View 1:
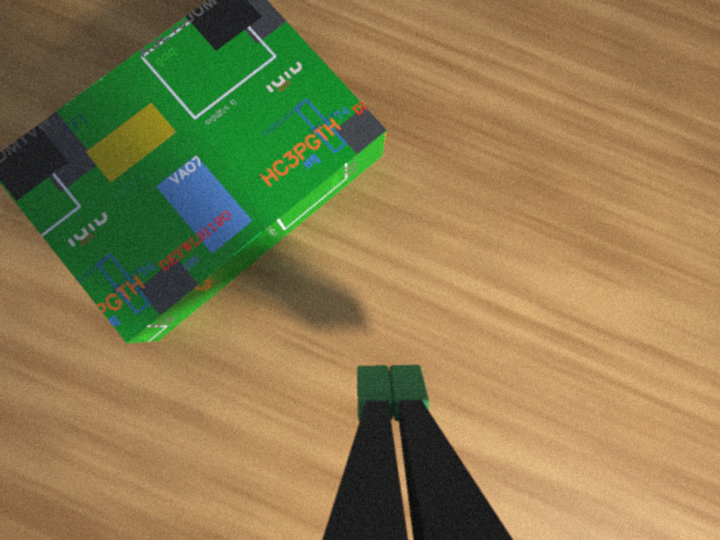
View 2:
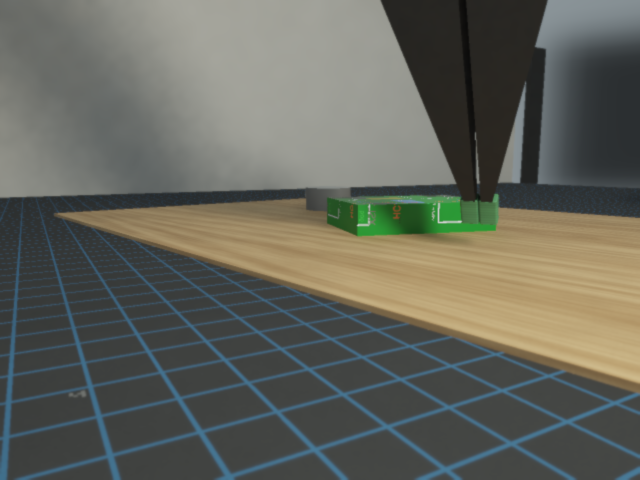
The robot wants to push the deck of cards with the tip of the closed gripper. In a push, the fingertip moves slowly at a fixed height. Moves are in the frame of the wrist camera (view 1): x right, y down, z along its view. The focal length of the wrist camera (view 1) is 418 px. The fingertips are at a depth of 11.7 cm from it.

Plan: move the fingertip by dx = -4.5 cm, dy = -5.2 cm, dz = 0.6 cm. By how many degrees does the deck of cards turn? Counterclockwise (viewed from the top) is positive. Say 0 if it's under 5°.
0
